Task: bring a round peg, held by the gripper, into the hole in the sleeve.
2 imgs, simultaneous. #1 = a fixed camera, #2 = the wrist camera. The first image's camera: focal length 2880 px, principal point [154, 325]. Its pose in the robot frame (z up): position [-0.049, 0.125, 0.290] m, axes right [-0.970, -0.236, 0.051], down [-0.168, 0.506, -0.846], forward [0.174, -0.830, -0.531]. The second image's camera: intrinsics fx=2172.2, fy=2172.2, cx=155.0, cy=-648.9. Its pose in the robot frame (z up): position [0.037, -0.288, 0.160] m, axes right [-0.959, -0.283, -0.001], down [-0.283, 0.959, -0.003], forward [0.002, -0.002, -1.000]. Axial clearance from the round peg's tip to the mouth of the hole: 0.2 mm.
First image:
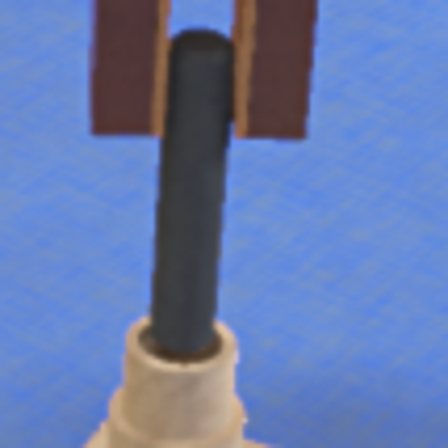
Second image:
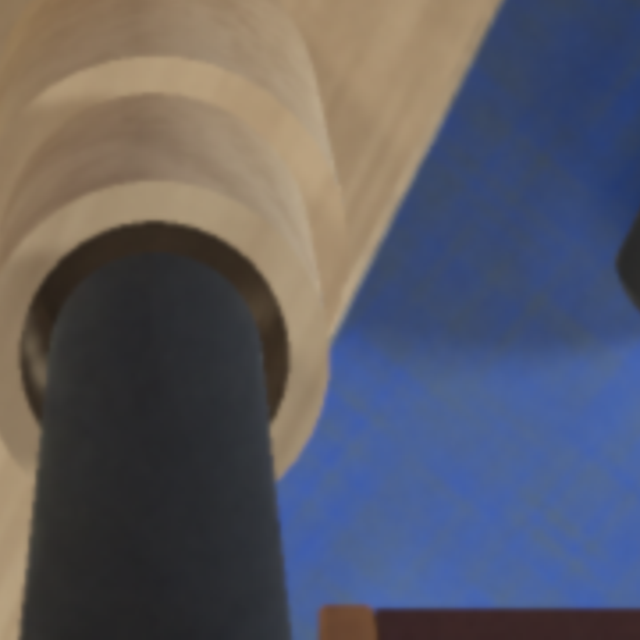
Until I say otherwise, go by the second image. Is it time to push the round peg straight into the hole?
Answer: Yes. It's lined up and straight, so slide it straight in.
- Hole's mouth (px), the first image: [181, 340]
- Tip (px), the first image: [181, 338]
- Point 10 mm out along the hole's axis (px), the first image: [184, 284]
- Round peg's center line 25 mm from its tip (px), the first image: [190, 195]
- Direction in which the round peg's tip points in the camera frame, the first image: [-0.05, 0.84, 0.53]
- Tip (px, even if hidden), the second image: [155, 347]
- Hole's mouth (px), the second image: [154, 356]
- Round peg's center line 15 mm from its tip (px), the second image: [155, 511]
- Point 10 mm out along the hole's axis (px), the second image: [154, 459]
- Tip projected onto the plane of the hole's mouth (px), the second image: [155, 346]
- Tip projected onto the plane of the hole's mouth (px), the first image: [181, 339]
